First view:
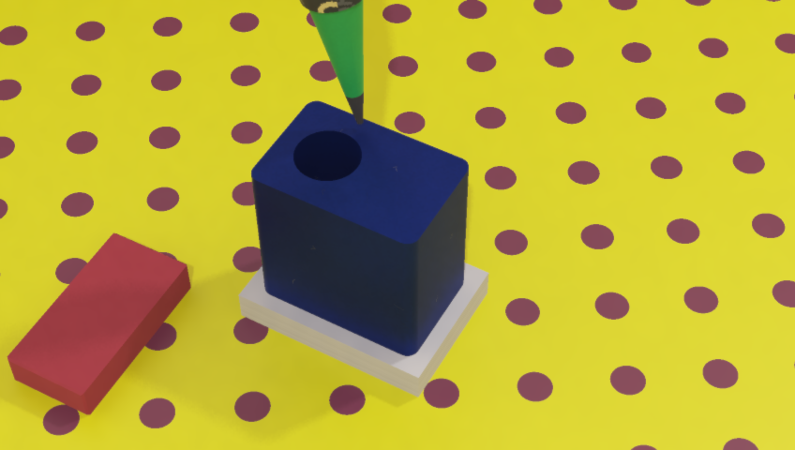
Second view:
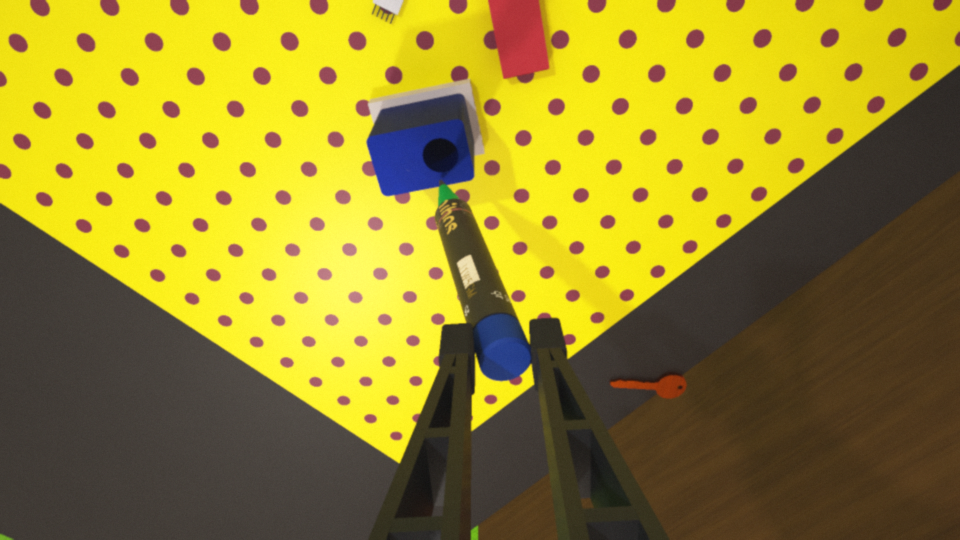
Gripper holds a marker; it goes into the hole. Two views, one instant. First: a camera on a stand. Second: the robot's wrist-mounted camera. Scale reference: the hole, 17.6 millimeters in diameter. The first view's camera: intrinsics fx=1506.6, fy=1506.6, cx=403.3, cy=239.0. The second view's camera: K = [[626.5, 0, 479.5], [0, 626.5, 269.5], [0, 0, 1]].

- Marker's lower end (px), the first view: [360, 122]
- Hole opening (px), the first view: [327, 155]
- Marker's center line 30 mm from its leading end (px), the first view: [340, 27]
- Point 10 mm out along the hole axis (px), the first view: [325, 128]
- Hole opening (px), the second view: [440, 155]
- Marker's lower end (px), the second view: [440, 181]
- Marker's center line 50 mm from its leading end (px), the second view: [457, 225]
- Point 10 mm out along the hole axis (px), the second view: [439, 162]
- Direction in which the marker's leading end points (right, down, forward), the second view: [-0.19, -0.50, 0.84]
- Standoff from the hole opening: 2.4 mm
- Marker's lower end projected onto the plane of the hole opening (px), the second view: [441, 179]
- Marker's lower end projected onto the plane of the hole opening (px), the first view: [360, 128]
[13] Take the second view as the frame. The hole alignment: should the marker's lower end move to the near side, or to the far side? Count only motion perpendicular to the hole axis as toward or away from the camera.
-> Near side
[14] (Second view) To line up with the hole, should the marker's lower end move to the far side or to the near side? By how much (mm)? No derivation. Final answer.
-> Near side, 12.4 mm
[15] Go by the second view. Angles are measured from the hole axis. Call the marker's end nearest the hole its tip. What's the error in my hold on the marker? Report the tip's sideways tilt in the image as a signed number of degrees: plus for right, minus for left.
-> -10.5°
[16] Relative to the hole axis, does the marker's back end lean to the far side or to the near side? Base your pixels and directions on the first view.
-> Far side
